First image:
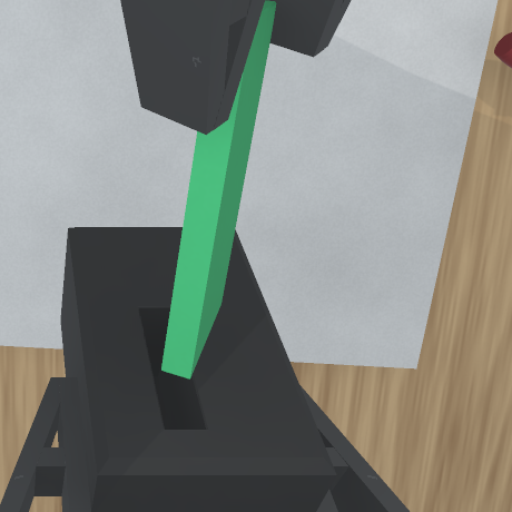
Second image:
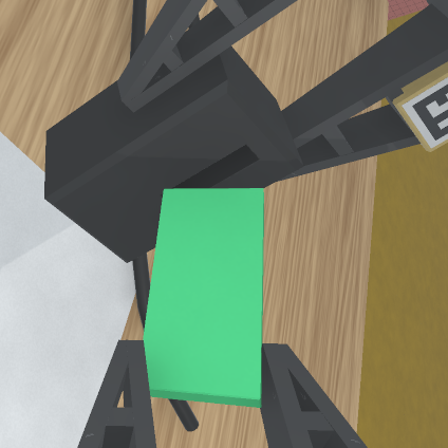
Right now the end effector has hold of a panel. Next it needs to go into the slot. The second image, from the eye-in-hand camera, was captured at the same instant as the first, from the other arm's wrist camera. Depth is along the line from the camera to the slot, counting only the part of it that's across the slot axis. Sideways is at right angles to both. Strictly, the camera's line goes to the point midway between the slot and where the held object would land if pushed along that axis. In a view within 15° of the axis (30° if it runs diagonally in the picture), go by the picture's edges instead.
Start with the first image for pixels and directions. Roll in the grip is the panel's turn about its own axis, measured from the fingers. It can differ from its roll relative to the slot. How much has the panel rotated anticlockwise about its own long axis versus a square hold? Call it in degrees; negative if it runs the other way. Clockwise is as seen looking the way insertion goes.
18

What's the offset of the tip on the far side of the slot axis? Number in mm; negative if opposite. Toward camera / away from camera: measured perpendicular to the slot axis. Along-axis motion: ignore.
-0.2

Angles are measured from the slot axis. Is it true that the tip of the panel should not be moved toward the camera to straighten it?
Yes

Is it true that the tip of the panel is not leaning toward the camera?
No

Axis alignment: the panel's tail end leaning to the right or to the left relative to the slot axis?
Left

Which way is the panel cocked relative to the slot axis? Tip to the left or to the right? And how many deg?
Right, 4 degrees

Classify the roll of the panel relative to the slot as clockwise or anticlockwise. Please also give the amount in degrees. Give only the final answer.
Clockwise, 27 degrees

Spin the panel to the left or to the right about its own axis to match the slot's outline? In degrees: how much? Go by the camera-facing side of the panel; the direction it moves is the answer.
Right, 27 degrees
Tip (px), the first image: (193, 335)
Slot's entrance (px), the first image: (169, 362)
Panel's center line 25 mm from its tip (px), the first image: (225, 149)
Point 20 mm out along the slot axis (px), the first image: (196, 251)
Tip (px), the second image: (213, 193)
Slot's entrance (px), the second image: (208, 178)
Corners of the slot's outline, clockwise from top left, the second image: (160, 195), (246, 145), (259, 160), (174, 208)
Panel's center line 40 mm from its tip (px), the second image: (197, 395)
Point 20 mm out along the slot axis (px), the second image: (227, 254)
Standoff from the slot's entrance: 6.4 mm
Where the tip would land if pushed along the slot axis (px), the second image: (207, 170)
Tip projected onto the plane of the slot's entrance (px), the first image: (184, 368)

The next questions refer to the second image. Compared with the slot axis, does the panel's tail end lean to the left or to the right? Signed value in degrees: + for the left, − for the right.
14

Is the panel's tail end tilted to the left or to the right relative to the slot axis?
Left
